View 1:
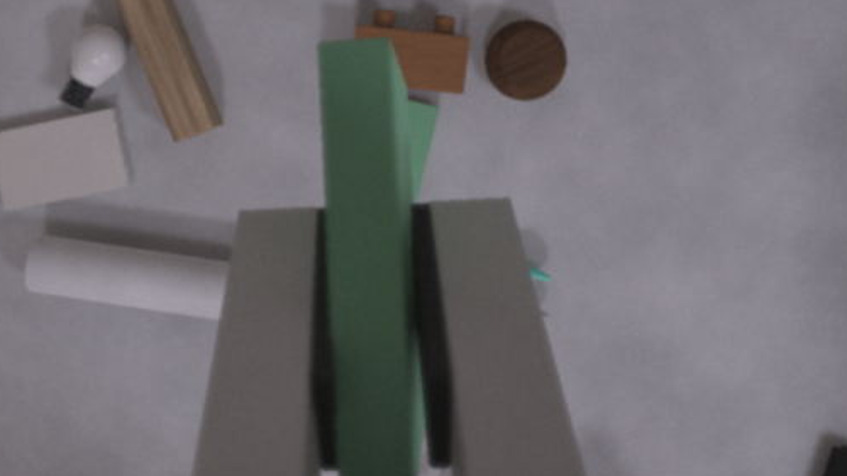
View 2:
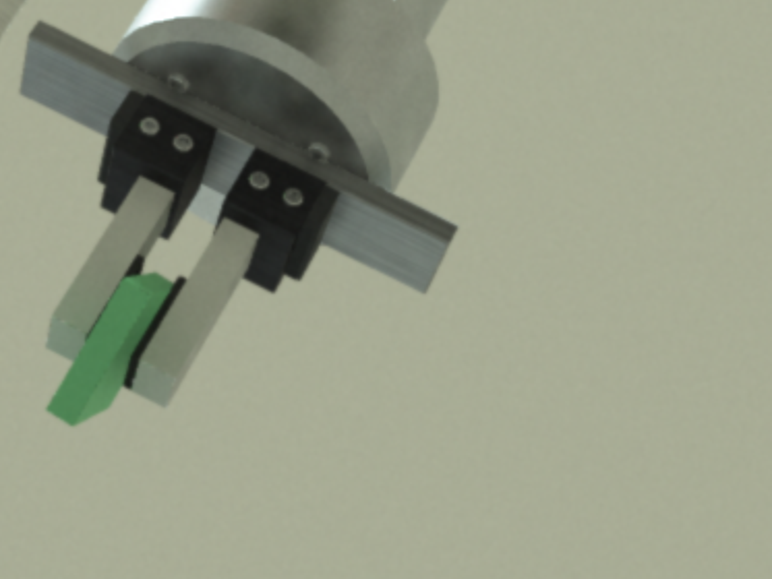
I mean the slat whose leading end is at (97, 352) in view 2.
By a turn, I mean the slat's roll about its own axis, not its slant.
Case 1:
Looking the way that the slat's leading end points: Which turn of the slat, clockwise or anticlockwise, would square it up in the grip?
clockwise

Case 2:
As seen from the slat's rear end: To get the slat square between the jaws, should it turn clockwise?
yes

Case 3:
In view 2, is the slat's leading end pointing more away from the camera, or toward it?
toward
